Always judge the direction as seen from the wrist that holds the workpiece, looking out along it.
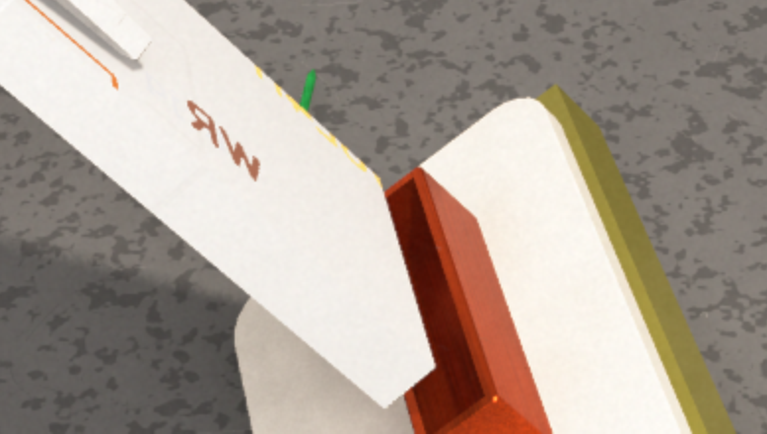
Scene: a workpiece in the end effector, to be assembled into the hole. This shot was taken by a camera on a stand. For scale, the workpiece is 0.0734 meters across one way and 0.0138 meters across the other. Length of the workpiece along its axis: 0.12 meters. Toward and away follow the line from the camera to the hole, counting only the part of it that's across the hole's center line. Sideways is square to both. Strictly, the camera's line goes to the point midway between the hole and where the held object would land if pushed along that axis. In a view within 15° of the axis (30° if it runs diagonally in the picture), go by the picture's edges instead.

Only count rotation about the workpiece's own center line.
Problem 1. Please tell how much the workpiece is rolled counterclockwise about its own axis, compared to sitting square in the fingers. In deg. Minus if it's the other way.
-28
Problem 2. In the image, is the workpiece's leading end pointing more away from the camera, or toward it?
away
